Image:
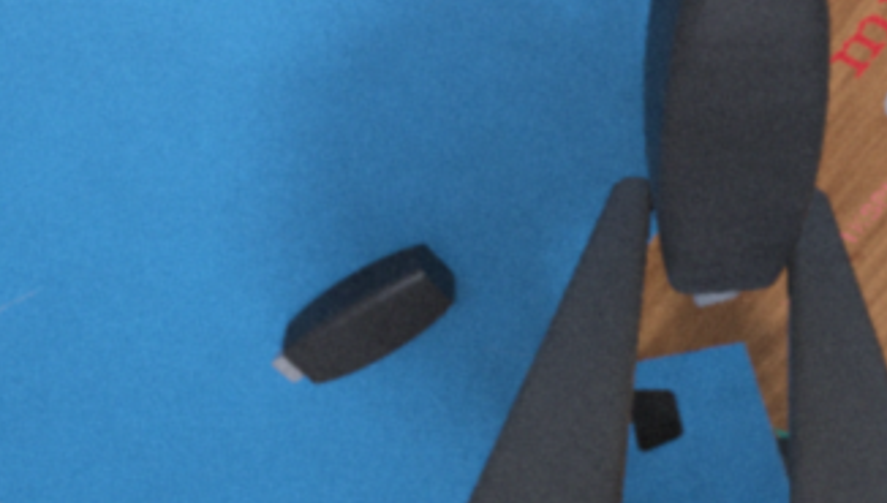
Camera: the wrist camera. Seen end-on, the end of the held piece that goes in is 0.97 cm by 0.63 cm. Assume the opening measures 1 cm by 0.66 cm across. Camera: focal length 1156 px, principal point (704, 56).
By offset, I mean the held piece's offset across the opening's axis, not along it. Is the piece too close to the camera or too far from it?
Too far

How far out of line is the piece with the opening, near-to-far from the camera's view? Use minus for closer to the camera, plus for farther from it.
+2.3 mm

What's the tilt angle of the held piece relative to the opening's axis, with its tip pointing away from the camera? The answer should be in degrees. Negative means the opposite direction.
-1

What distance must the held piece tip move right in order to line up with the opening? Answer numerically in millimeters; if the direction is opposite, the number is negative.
-7.6

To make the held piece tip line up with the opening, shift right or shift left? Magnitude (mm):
Left, 7.6 mm

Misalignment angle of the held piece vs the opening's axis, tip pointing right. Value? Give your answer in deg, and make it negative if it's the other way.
-2

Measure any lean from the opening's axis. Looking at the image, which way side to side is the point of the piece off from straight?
Left

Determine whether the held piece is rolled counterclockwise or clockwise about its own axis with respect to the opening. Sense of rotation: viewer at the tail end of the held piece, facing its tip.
Clockwise

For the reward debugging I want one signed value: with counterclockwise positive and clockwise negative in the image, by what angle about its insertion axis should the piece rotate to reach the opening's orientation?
5°

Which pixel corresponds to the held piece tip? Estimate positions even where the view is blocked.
(713, 276)

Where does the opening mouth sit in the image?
(655, 416)

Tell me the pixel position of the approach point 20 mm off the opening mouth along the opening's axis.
(655, 334)

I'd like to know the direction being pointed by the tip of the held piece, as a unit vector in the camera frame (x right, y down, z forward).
[-0.06, 0.77, 0.63]

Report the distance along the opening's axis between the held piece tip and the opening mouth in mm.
29.8 mm

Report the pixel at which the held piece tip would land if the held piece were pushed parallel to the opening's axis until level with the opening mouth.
(707, 404)

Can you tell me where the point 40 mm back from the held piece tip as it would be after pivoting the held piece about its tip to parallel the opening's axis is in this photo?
(724, 43)

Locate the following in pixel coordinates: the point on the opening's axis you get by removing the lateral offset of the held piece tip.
(655, 289)

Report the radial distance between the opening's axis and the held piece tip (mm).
7.9 mm
